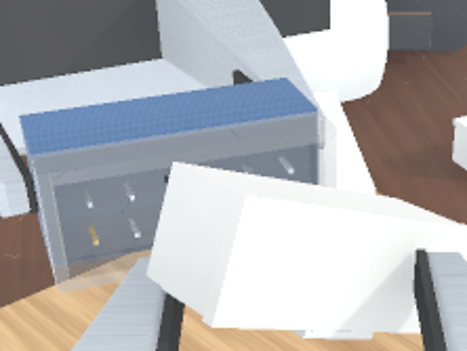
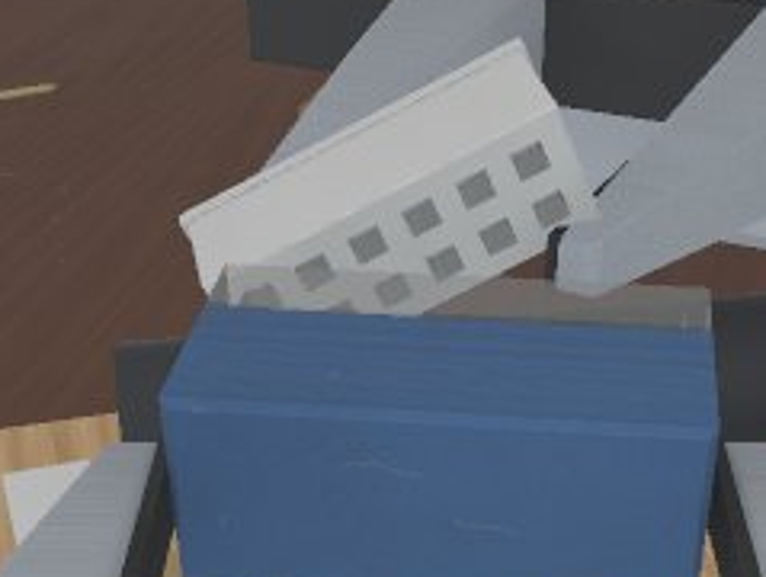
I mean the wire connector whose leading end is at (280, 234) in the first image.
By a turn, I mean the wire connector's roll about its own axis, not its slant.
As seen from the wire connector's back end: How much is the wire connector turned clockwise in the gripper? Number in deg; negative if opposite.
21
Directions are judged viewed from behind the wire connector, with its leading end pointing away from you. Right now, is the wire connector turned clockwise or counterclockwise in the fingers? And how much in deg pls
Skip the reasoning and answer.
Clockwise, 21 degrees
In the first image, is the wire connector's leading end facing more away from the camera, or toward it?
Away
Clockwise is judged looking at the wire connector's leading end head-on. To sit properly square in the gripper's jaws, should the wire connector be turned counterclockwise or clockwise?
Clockwise
